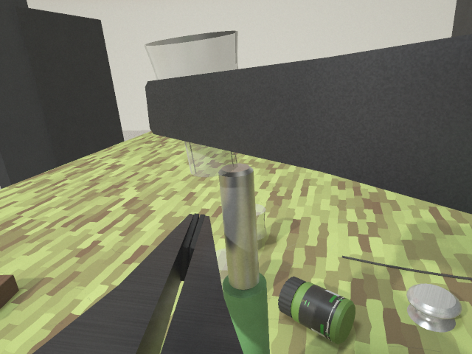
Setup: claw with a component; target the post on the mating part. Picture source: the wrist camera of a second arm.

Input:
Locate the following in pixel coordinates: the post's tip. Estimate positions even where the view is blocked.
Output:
(235, 167)
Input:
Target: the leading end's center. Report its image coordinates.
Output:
(214, 168)
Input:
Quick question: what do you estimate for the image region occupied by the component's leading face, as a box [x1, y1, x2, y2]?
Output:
[190, 160, 237, 177]
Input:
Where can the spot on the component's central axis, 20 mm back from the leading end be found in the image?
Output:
(205, 120)
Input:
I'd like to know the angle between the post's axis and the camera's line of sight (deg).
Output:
72
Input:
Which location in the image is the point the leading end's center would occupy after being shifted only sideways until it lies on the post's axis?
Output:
(235, 162)
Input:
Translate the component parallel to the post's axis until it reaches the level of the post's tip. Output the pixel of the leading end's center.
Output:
(214, 173)
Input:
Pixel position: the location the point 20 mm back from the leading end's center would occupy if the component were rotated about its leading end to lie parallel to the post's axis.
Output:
(209, 119)
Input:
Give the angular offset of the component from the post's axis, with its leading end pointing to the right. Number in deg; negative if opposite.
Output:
+4
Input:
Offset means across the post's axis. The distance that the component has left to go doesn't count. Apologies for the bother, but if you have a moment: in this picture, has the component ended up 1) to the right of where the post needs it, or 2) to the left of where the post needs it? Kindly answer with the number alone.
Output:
2
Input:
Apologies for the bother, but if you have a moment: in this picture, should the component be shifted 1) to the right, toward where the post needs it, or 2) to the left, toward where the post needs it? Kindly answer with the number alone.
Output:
1
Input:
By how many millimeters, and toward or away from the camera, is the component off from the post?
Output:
5.9 mm toward the camera.
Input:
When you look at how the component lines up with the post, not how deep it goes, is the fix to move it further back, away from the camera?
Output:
Yes
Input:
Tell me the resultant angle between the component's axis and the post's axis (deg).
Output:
4
